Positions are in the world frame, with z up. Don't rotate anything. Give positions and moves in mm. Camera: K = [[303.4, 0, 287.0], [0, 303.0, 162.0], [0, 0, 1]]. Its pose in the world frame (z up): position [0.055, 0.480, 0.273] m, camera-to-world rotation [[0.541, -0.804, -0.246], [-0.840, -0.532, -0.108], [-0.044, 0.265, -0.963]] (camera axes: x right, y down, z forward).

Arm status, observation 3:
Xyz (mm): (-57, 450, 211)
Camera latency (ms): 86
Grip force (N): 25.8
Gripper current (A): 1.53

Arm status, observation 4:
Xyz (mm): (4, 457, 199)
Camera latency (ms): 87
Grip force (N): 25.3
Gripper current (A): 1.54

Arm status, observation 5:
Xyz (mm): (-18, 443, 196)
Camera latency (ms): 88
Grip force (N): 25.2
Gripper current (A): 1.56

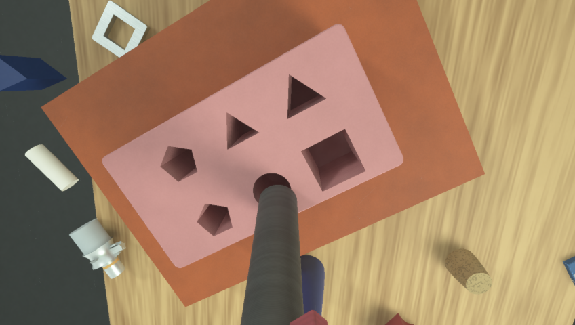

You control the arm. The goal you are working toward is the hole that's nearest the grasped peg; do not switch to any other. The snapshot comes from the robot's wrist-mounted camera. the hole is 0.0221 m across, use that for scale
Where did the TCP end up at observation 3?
(-57, 450, 211)
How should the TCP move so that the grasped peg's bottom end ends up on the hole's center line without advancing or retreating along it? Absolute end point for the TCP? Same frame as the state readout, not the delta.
(-16, 449, 196)
